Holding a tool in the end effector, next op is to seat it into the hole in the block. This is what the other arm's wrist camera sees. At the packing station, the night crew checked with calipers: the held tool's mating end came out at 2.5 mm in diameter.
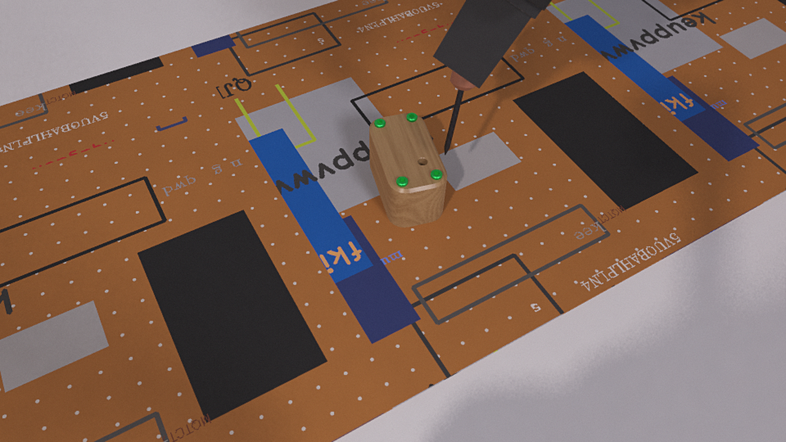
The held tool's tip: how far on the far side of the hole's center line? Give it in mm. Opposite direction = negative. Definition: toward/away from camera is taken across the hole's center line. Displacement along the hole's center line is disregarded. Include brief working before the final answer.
Bottom at [445, 155], hole at [422, 161]
Gap along the axis ≈ 9.4 mm
Pushed straight in, it lands at [443, 169]
Its miss has a component of 6.4 px toward the camera
Scale that way ≈ 1.69 px/mm
Offset = 6.4 / 1.69 = 3.8 mm
So: -3.8
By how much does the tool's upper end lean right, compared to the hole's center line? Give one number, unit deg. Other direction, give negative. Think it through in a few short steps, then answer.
Bottom at [445, 155]
30 mm back along its center line: [461, 89]
If it were straight, that would be at [451, 101]
The difference has a component of 9.1 px right
At about 2.54 px/mm, that's 9.1 / 2.54 = 3.6 mm
Its upper end leans asin(3.6 / 30) = 7° that way, so its bottom points left
So: 7
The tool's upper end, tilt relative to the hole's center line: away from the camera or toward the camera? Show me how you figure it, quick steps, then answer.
Bottom at [445, 155]
30 mm back along its center line: [461, 89]
If it were straight, that would be at [451, 101]
The difference has a component of 17.4 px away from the camera
At about 1.71 px/mm, that's 17.4 / 1.71 = 10.2 mm
Its upper end leans asin(10.2 / 30) = 20° that way, so its bottom points toward the camera
So: Away
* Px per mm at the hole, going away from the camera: 1.7
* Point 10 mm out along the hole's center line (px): [423, 145]
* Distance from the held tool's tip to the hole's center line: 10.1 mm
